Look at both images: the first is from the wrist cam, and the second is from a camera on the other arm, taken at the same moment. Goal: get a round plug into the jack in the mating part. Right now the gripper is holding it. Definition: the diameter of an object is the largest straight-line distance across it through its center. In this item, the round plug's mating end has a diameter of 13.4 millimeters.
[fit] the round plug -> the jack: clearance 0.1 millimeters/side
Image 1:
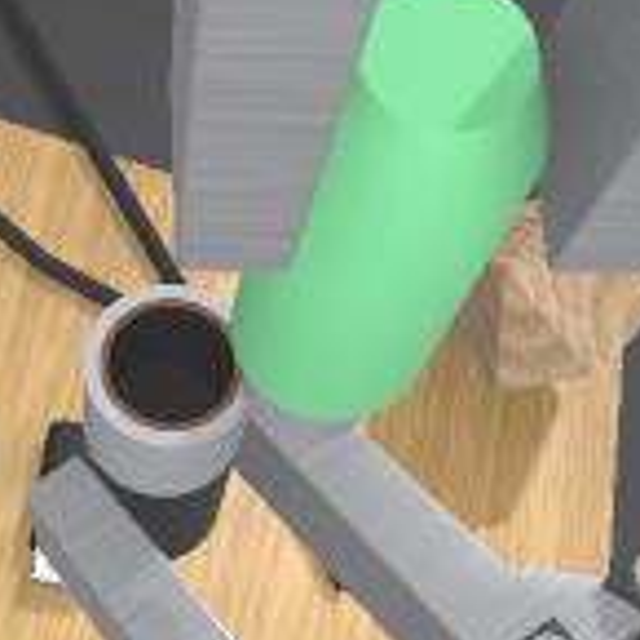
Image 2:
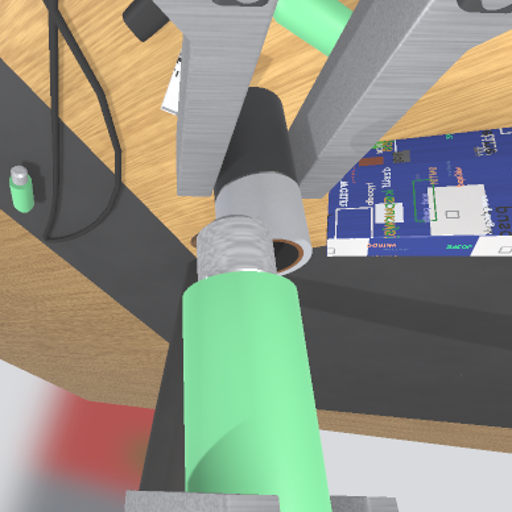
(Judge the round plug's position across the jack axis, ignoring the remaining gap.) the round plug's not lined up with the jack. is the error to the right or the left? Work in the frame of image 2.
to the left
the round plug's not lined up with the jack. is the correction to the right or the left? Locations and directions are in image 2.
to the right
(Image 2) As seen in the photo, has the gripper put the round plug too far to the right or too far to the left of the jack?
It has put it too far to the left.
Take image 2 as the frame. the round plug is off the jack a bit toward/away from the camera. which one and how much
toward, 13 mm
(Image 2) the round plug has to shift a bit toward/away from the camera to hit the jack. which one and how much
away, 13 mm
